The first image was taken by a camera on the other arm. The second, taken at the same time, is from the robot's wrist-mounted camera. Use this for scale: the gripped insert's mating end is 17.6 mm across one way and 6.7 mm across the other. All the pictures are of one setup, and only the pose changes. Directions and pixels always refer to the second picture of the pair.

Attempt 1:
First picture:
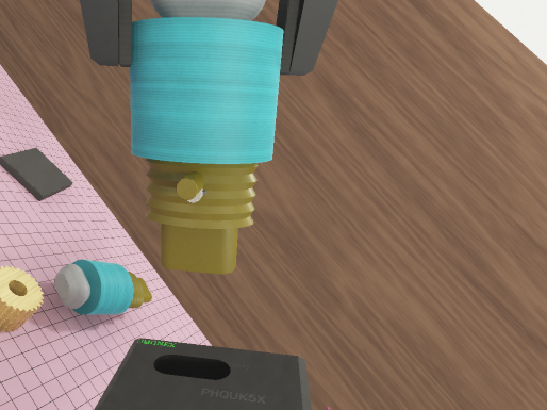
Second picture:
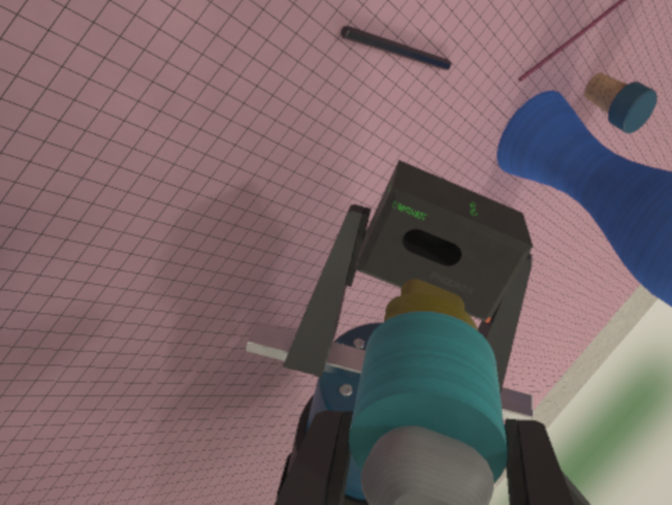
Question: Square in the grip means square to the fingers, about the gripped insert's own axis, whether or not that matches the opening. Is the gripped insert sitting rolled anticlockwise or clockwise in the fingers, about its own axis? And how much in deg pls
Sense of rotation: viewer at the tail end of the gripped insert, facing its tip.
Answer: Clockwise, 23 degrees

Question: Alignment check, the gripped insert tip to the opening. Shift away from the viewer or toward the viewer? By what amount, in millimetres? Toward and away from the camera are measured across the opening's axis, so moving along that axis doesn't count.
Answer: 0 mm

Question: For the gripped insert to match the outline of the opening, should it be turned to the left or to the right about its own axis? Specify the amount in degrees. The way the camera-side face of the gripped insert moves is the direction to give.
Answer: 0 degrees

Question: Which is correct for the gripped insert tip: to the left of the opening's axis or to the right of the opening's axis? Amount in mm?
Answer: Right, 1 mm

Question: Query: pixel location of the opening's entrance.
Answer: (432, 247)

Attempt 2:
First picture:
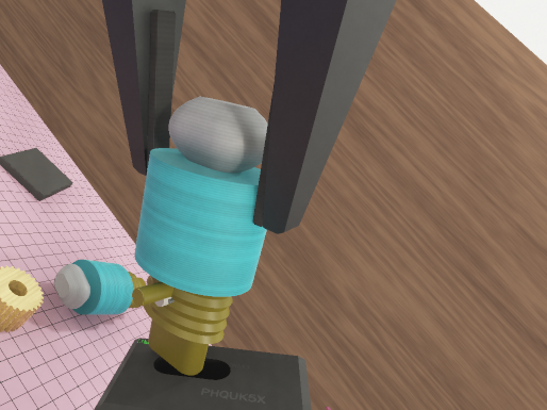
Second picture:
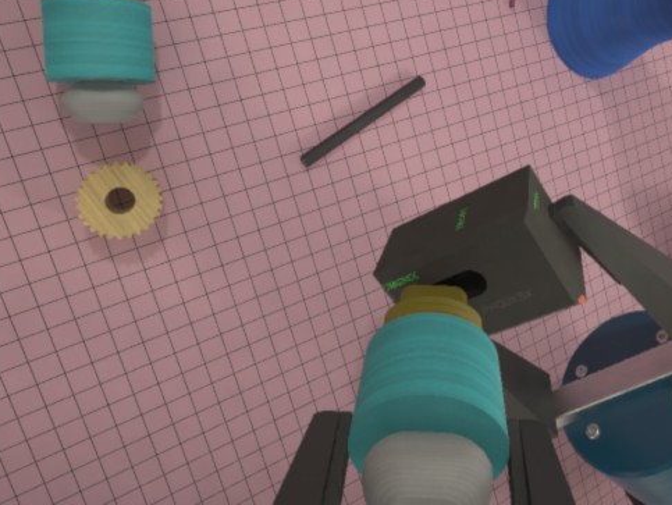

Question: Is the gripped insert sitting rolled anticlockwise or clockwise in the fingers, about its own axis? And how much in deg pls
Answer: 0 degrees

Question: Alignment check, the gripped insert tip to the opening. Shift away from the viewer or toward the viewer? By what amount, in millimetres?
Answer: Toward, 2 mm

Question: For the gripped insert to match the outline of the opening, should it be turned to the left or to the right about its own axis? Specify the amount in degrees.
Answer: Left, 34 degrees

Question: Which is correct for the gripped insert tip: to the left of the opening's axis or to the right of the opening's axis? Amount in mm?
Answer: Left, 5 mm

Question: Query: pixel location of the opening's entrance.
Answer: (453, 290)

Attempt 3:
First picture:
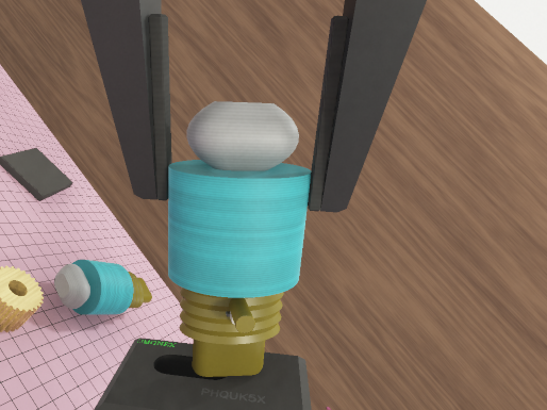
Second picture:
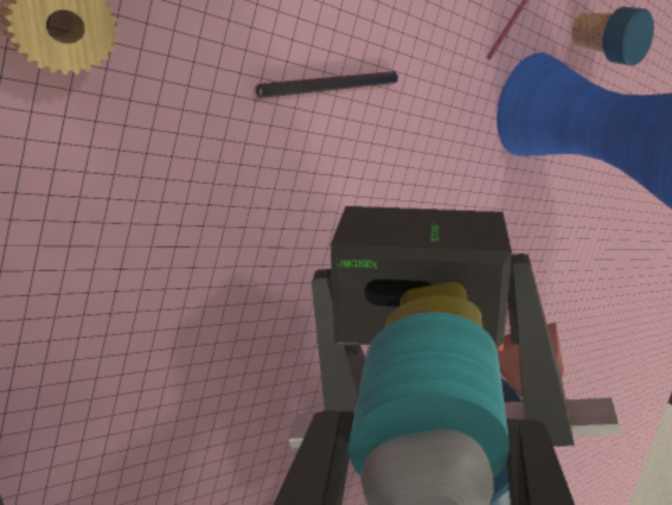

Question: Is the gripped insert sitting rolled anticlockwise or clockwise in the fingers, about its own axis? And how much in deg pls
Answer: Anticlockwise, 15 degrees

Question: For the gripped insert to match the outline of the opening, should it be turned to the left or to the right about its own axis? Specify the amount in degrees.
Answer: Right, 15 degrees

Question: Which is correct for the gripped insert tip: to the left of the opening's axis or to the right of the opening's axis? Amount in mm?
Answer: Right, 9 mm

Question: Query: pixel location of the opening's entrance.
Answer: (400, 293)

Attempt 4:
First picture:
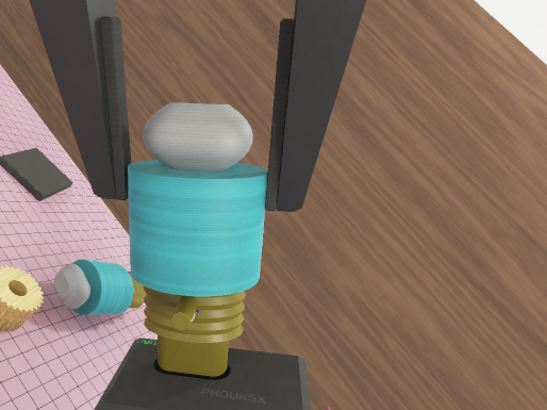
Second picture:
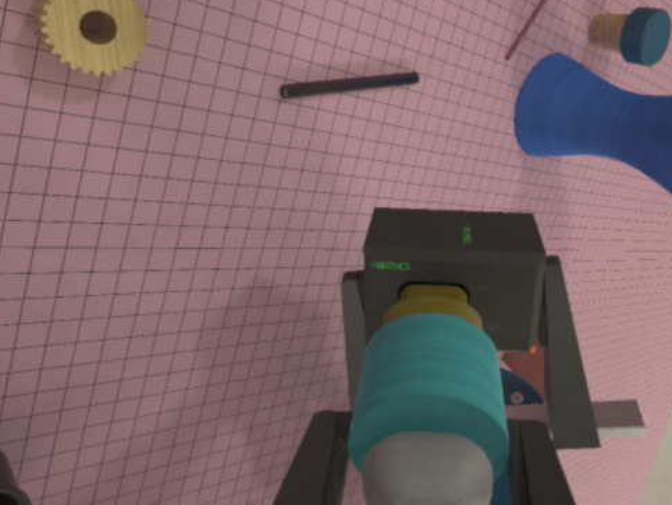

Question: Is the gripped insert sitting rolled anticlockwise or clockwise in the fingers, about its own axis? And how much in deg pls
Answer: 0 degrees

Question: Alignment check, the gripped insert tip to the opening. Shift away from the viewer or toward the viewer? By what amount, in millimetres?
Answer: 0 mm

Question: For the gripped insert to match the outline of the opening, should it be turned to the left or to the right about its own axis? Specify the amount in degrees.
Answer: 0 degrees

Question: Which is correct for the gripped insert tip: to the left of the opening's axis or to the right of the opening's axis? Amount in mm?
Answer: 0 mm

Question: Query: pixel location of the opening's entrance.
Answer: (433, 295)

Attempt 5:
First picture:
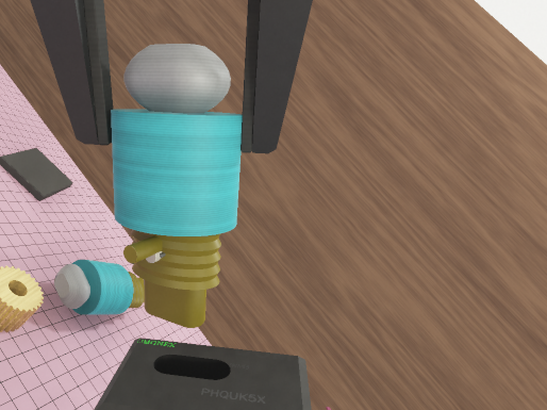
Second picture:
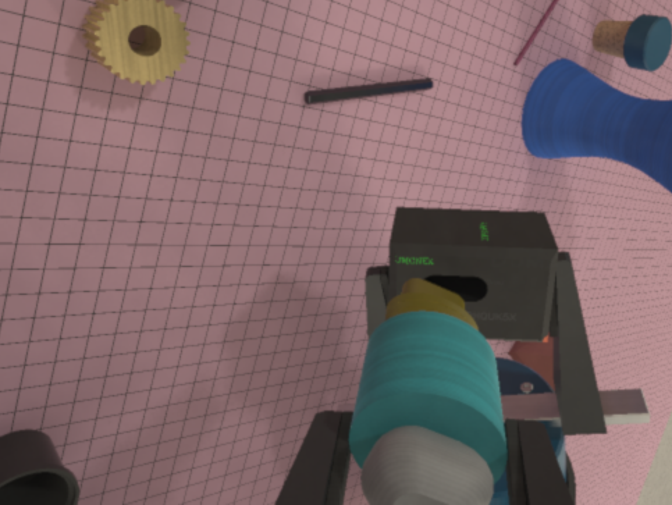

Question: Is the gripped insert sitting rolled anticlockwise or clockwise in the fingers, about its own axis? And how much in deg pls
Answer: Clockwise, 24 degrees

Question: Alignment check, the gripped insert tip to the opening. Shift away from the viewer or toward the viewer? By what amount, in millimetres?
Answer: Away, 5 mm

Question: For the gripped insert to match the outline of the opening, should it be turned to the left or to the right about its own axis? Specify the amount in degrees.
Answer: Left, 24 degrees

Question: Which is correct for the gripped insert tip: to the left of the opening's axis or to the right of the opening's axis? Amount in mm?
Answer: Left, 6 mm

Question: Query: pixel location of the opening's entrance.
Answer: (454, 288)
